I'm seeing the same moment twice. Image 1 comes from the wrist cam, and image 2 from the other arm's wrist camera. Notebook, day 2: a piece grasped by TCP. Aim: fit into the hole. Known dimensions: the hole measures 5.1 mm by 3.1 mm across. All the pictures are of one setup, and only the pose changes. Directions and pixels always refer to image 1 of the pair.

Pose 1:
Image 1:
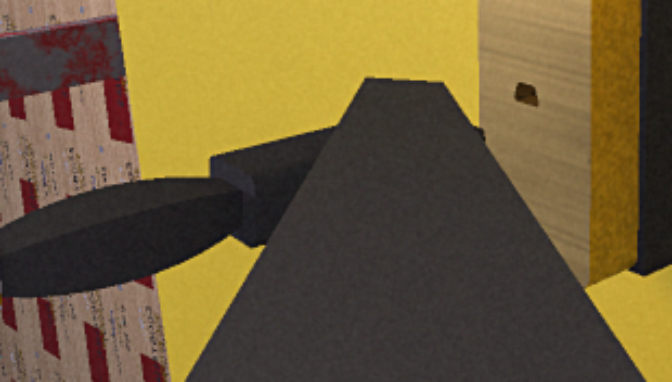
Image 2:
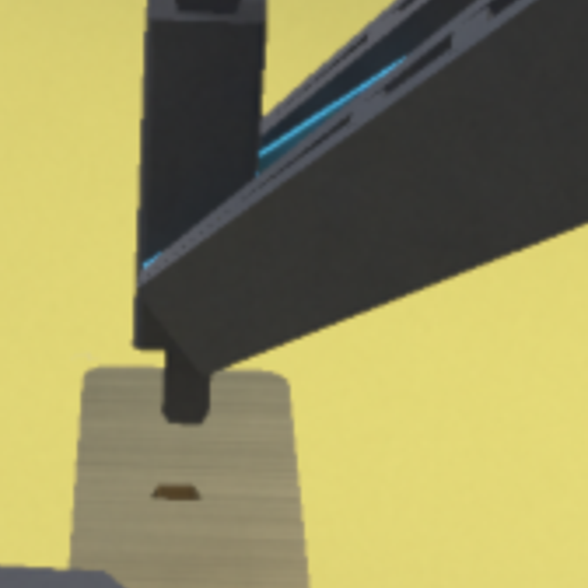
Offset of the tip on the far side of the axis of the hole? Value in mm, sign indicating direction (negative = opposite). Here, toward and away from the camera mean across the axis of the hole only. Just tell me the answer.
+1.1
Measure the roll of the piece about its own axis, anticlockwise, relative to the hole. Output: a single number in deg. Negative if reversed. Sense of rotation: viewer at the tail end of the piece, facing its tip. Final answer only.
-2
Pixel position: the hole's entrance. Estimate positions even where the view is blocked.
(526,94)
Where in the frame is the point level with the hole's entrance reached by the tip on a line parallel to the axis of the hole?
(528,117)

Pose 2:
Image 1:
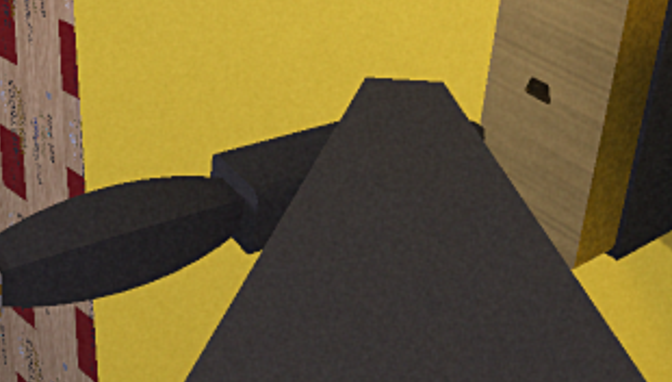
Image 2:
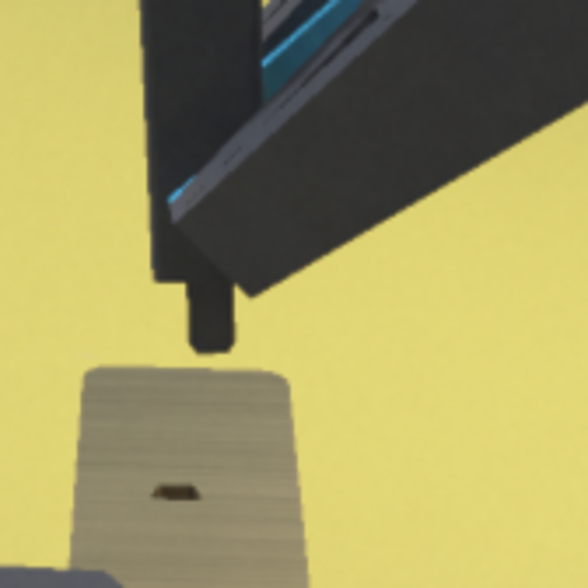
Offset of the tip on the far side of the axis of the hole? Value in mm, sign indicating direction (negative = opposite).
-1.5
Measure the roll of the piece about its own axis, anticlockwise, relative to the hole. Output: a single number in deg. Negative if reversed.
-2
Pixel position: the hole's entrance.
(538,89)
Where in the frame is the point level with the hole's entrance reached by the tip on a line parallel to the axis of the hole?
(551,102)
